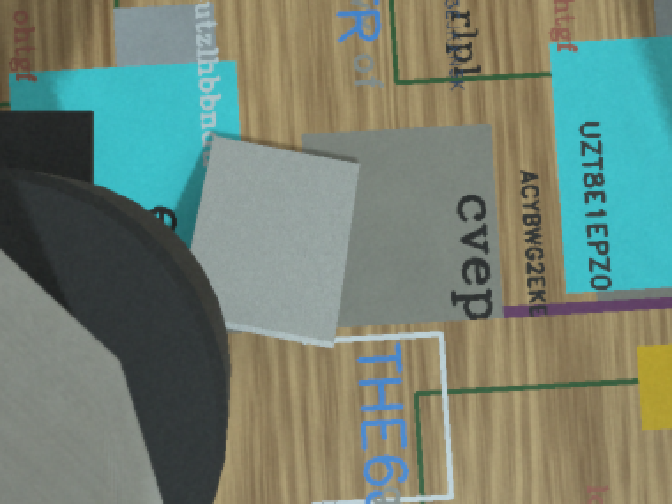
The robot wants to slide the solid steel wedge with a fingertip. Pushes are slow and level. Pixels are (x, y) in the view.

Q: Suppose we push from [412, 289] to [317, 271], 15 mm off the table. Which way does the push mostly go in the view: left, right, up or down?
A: left

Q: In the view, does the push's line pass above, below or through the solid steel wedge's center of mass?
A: Through it

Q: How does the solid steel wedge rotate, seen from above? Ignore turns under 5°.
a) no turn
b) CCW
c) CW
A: a
